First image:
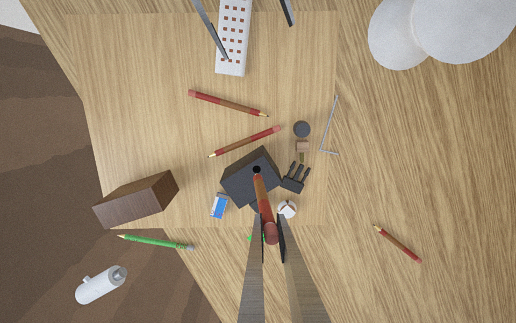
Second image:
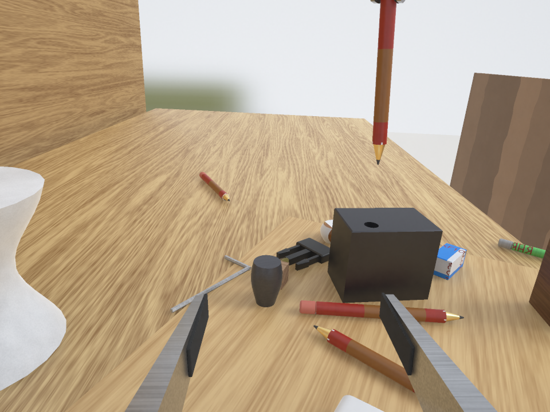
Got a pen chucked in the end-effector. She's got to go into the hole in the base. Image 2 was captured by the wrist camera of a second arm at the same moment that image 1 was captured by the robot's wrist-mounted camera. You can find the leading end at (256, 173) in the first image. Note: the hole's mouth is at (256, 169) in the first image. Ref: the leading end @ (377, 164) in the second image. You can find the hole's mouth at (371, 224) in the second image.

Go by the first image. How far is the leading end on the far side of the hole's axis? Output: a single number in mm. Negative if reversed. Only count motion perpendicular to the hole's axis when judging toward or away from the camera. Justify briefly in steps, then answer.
The first image: leading end at (256, 173), hole at (256, 169)
The second image: leading end at (377, 164), hole at (371, 224)
Let g be the gap along the axis, d the offset away from the first image's camera, and s the offset to the right in the first image
s ≈ -0.3 mm
In the first image it looks 4.4 mm out along the axis: 0.32 g + 0.95 d = 4.4
In the second image it looks 40.3 mm out along the axis: 0.92 g + 0.38 d + 0.05 s = 40.3
Solving: g = 48.7 mm, d = -11.8 mm
Answer: -11.8
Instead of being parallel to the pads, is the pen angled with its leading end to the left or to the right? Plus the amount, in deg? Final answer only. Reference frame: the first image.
Left, 4°
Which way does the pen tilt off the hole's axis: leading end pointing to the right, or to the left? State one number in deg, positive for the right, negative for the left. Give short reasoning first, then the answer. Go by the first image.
Leading end at (256, 173)
50 mm back along its center line: (261, 193)
If it were straight, that would be at (256, 193)
The difference has a component of 4.4 px to the right
At about 1.16 px/mm, that's 4.4 / 1.16 = 3.8 mm
Its rear end leans asin(3.8 / 50) = 4° that way, so its leading end points to the left
Answer: -4
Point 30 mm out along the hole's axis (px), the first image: (256, 177)
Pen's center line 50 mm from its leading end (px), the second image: (383, 85)
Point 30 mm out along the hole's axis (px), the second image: (377, 186)
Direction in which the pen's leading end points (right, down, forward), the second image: [0.02, 0.94, 0.33]
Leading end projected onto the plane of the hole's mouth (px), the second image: (368, 230)
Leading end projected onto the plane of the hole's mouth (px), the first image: (256, 160)
